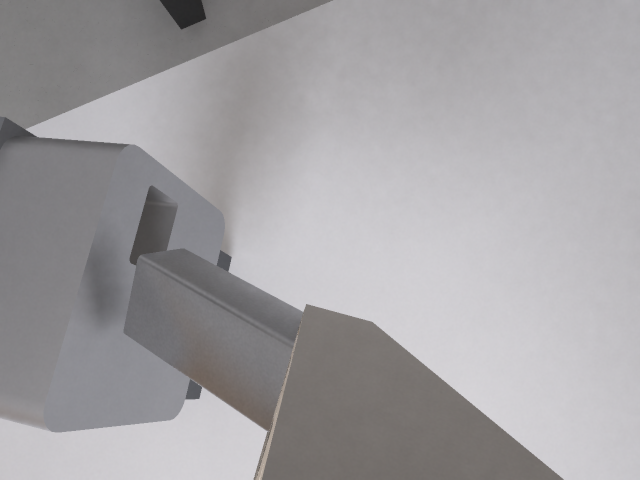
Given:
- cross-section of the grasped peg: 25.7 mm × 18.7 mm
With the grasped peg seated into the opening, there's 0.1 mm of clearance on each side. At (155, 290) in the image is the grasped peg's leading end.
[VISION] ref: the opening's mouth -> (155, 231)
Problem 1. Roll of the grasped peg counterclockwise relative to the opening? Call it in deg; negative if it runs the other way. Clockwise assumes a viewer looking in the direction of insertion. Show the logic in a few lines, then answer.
Across its tip, its midline runs from (147, 327) to (163, 251)
Matched to the opening, that would run from (134, 328) to (176, 252)
So it's rolled about 25° counterclockwise
Answer: 25
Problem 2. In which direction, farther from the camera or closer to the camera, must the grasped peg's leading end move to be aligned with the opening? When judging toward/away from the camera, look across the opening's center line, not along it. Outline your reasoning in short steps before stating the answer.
Tip at (155, 290), opening at (155, 231)
Gap along the axis ≈ 10.3 mm
Pushed straight in, it lands at (126, 285)
Its miss has a component of 19.3 px closer to the camera
Scale that way ≈ 1.86 px/mm
Offset = 19.3 / 1.86 = 10.4 mm
Answer: Farther
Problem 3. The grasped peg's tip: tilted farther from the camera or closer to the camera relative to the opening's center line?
Farther
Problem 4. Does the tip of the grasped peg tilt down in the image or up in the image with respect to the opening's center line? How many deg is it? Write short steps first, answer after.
Tip at (155, 290)
30 mm back along its center line: (229, 334)
If it were straight, that would be at (246, 305)
The difference has a component of 30.4 px down in the image
At about 3.59 px/mm, that's 30.4 / 3.59 = 8.5 mm
Its rear end leans asin(8.5 / 30) = 16° that way, so its tip points up in the image
Answer: Up, 16 deg
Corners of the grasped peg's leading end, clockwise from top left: (138, 254), (186, 247), (170, 320), (122, 335)
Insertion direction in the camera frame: [-0.96, -0.12, 0.27]
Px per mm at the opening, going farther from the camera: 1.7
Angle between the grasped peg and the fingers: 59 deg
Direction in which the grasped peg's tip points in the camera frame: [-0.82, -0.37, 0.44]
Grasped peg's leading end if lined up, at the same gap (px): (183, 234)
